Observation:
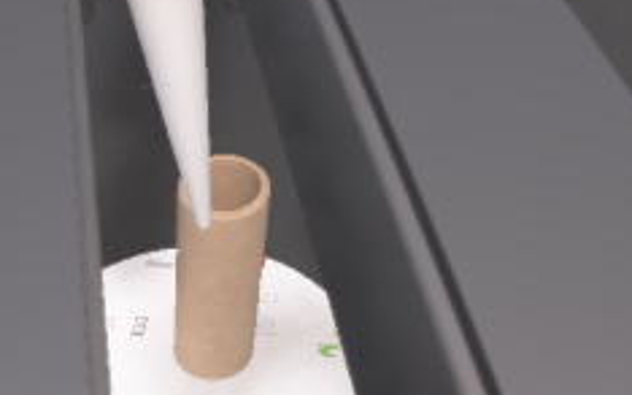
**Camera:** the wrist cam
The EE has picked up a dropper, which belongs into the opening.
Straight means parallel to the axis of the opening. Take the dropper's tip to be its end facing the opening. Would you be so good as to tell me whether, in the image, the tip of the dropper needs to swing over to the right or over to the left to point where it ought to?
It needs to swing 9° over to the left.
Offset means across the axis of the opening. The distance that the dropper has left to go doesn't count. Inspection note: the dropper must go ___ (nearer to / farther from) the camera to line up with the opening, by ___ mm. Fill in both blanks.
Farther from, 12.1 mm
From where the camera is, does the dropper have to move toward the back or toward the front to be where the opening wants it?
back
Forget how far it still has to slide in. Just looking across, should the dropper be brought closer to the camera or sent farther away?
farther away
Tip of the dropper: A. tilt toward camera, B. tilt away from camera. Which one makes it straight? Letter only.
B
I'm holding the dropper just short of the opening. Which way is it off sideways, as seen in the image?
Left.
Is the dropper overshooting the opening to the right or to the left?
left
